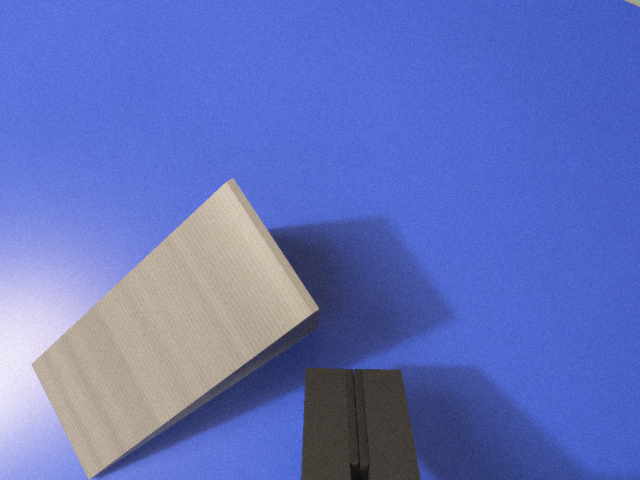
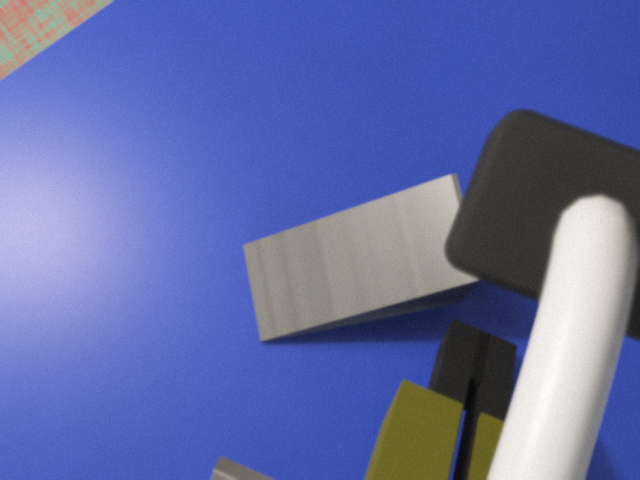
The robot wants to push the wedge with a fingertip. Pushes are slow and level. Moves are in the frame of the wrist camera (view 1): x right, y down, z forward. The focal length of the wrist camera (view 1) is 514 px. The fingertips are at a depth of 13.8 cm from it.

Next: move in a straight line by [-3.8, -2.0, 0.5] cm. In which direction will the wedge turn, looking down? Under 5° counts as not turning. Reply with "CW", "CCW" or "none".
CCW
